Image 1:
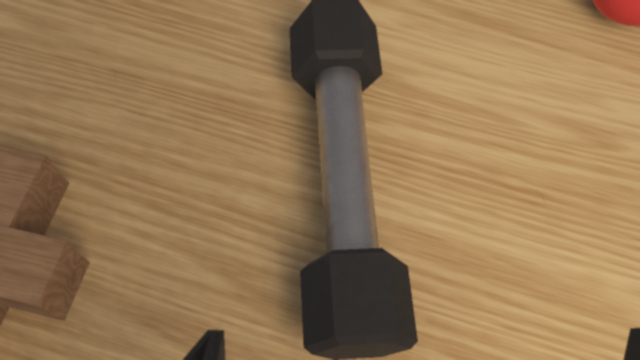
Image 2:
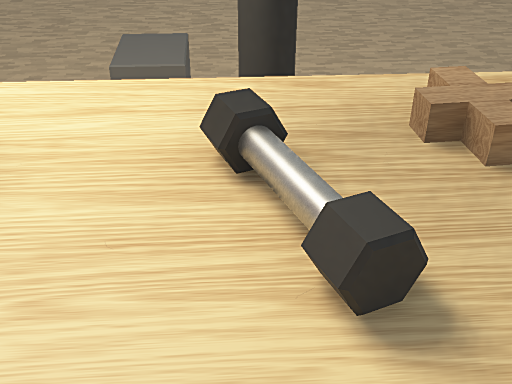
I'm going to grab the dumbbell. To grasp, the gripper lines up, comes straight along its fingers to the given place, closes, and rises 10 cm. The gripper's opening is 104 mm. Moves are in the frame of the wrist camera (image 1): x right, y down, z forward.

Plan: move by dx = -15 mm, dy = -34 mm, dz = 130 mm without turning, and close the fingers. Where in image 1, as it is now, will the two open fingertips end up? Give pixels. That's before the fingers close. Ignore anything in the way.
(240, 201) and (451, 201)

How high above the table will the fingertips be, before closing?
12 mm

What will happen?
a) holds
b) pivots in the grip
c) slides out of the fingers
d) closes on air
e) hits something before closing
a
